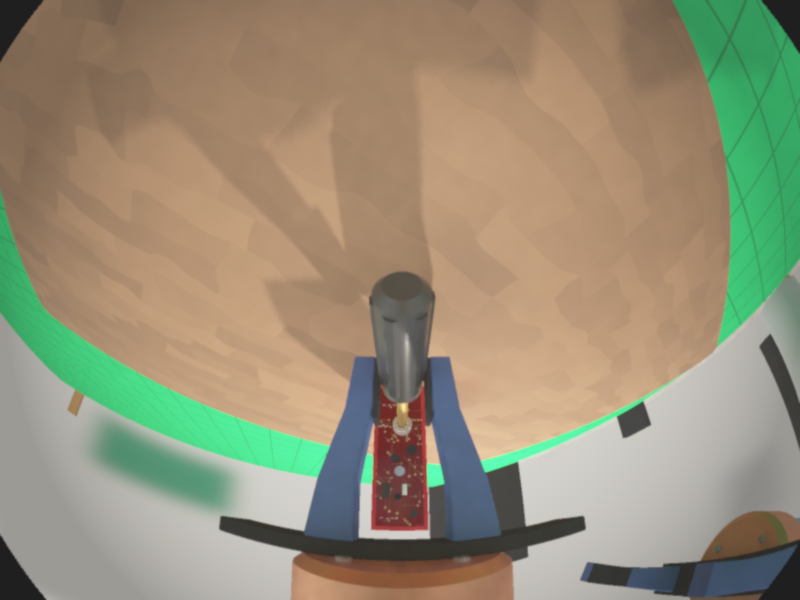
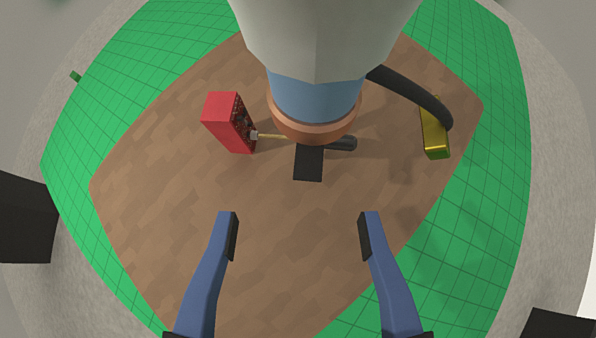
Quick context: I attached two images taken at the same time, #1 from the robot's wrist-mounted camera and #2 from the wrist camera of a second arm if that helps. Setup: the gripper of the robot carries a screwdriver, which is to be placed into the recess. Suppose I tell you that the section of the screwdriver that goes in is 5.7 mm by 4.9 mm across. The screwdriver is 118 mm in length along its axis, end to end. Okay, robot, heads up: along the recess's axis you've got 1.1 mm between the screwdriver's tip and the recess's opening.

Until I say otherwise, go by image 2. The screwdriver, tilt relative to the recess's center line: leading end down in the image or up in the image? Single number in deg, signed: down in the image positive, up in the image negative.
0
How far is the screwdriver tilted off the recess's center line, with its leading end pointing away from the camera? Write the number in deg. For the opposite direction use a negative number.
0
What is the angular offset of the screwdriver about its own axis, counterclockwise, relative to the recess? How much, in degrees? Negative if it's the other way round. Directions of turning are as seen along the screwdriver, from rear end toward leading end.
0
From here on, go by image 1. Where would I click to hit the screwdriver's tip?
(402, 422)
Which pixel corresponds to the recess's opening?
(402, 423)
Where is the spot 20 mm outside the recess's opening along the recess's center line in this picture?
(402, 412)
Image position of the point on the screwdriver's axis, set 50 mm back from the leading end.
(402, 389)
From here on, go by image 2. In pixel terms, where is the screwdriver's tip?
(258, 135)
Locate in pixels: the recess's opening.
(257, 135)
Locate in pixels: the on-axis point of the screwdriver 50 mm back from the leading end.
(299, 138)
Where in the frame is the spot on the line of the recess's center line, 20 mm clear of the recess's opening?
(273, 136)
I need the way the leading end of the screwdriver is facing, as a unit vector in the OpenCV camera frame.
[-0.99, -0.09, 0.05]
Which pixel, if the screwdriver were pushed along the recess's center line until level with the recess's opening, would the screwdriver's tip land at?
(257, 135)
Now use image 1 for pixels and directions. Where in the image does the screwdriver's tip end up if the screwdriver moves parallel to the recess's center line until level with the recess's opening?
(402, 423)
